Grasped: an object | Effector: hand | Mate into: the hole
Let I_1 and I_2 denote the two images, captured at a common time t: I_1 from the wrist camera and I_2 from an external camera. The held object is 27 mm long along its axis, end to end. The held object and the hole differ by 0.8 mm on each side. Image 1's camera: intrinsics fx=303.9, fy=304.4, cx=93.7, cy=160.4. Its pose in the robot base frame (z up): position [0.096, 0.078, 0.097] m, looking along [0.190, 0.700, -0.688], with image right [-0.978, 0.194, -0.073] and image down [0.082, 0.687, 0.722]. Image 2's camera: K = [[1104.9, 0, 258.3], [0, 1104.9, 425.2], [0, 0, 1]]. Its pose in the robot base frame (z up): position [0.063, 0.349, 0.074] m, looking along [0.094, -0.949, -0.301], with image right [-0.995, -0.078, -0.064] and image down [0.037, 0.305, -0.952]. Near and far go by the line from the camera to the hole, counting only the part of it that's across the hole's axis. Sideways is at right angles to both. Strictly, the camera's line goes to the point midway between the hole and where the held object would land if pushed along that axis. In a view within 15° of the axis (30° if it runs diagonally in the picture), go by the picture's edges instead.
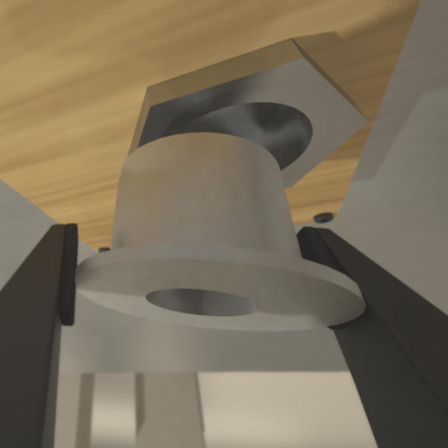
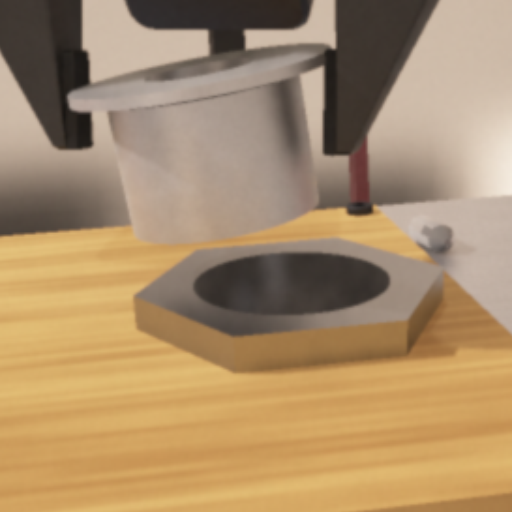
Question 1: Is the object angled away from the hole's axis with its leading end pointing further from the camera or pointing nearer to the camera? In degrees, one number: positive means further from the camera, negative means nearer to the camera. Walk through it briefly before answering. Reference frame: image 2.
If it were straight, the object would be seen about 75° from end-on
It's seen about 77° from end-on
Its back end leans 77 - 75 = 2° further from the camera, so its leading end points nearer to the camera
=> -2
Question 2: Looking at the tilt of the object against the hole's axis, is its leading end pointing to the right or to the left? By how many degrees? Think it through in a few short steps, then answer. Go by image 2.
Leading end at (226, 215)
20 mm back along its center line: (206, 109)
If it were straight, that would be at (220, 107)
The difference has a component of 14.3 px to the left
At about 5.46 px/mm, that's 14.3 / 5.46 = 2.6 mm
Its back end leans asin(2.6 / 20) = 7° that way, so its leading end points to the right
=> right, 7 degrees
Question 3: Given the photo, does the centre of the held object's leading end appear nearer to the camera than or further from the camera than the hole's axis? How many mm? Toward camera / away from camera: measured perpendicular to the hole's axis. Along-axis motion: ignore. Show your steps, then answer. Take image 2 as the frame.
Image 2: leading end at (226, 215), hole at (291, 281)
Image 1: leading end at (193, 182), hole at (232, 153)
Let g be the gap along the axis, d the offset away from image 2's camera, and s the offset to the right in image 2
s ≈ -11.9 mm
In image 2 it looks 12.8 mm out along the axis: 0.95 g + 0.32 d + 0.01 s = 12.8
In image 1 it looks 4.1 mm out along the axis: 0.83 g - 0.54 d + 0.13 s = 4.1
Solving: g = 11.3 mm, d = 6.9 mm
=> further, 6.9 mm
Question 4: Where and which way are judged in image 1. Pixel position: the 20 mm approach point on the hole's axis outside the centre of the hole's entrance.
(254, 222)
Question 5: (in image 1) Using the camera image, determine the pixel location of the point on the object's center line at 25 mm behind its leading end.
(199, 292)
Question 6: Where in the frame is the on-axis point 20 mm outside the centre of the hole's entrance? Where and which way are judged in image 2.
(288, 175)
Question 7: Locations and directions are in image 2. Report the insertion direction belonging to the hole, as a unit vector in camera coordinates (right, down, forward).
[0.04, 0.90, 0.44]
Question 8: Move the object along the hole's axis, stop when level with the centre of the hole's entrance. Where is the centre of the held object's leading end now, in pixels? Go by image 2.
(229, 272)
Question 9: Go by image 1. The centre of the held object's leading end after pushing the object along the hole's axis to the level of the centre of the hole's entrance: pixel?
(185, 145)
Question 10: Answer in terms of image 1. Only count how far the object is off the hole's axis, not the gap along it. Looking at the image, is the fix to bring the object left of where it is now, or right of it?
The fix is to bring it right.
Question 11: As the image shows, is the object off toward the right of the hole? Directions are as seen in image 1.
No
